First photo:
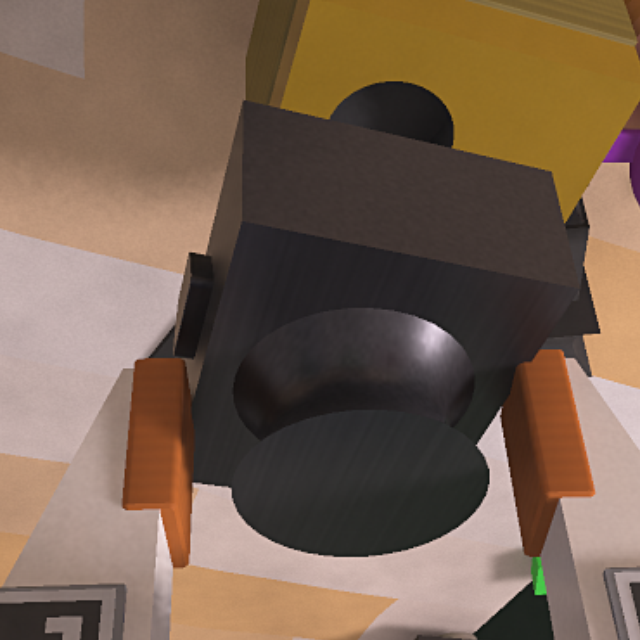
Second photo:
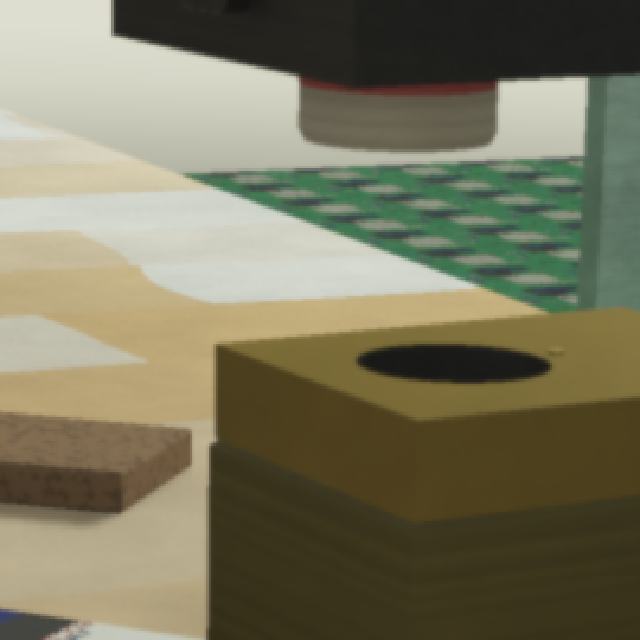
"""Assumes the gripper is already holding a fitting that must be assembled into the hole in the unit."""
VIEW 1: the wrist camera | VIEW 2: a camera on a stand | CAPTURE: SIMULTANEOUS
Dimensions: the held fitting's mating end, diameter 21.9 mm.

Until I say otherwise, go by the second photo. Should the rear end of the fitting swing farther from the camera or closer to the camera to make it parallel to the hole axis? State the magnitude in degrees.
0°
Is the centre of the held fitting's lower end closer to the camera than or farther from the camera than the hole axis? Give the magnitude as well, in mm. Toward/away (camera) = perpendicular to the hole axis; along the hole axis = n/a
Closer, 5.9 mm
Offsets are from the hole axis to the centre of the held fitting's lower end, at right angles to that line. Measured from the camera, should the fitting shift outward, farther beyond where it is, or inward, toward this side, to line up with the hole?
Outward
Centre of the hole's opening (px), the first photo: (389, 139)
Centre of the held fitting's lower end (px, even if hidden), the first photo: (343, 238)
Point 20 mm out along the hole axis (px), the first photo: (397, 219)
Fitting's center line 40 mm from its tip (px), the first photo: (357, 440)
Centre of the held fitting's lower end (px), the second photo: (397, 139)
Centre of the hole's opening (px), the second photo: (453, 363)
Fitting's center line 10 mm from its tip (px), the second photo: (399, 46)
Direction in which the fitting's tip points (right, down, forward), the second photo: [-0.02, 0.94, 0.34]
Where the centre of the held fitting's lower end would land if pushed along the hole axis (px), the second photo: (391, 371)
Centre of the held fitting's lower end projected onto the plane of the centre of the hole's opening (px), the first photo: (336, 134)
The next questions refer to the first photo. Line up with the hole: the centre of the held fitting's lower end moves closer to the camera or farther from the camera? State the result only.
Farther
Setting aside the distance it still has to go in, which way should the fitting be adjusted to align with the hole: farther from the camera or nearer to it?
Farther
